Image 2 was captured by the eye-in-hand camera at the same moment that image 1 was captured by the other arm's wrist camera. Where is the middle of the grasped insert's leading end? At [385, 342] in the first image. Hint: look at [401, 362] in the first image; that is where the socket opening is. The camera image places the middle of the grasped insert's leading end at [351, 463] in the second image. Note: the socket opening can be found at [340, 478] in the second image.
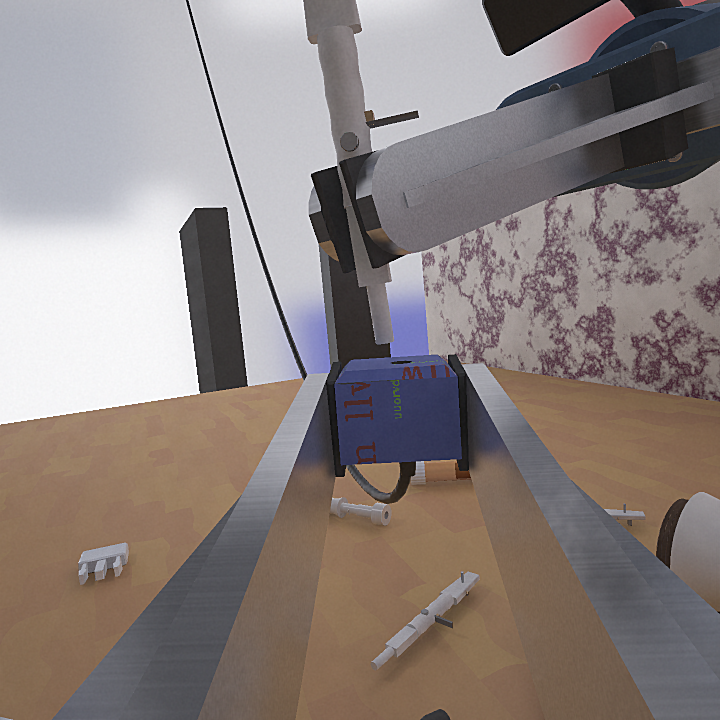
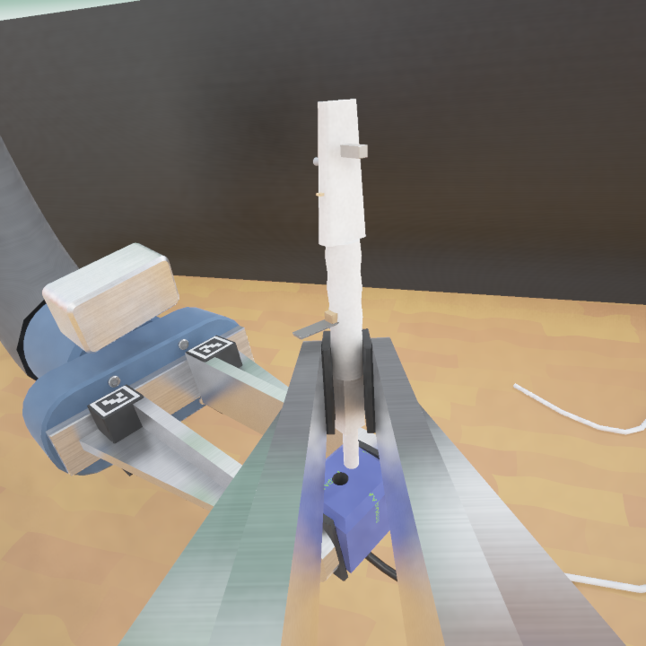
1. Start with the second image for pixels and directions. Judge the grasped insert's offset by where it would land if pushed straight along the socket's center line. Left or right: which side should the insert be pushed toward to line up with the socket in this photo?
left
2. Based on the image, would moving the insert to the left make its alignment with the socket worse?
No
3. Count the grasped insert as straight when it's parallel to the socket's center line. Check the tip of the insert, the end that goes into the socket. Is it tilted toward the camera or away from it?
Toward the camera
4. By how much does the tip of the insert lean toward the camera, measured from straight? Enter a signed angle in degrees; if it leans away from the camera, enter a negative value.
5°
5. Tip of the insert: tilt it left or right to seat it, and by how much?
Right by 3°
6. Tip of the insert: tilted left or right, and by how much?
Left by 3°
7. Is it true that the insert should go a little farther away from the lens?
No
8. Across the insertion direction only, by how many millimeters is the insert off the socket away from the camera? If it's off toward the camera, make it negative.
+0.9 mm
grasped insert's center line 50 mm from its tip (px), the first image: [345, 99]
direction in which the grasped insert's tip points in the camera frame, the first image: [0.17, 0.98, 0.14]
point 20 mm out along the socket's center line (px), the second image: [334, 424]
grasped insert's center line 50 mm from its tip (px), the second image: [344, 293]
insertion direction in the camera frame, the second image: [0.10, 0.86, 0.51]
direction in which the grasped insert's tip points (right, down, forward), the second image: [0.06, 0.90, 0.43]
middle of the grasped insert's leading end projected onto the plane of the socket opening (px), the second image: [352, 474]
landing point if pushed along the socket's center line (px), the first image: [386, 362]
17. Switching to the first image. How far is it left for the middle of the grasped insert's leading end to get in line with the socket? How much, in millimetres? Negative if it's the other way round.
-3.1
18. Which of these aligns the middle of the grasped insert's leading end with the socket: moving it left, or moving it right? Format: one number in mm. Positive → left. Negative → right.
-3.1
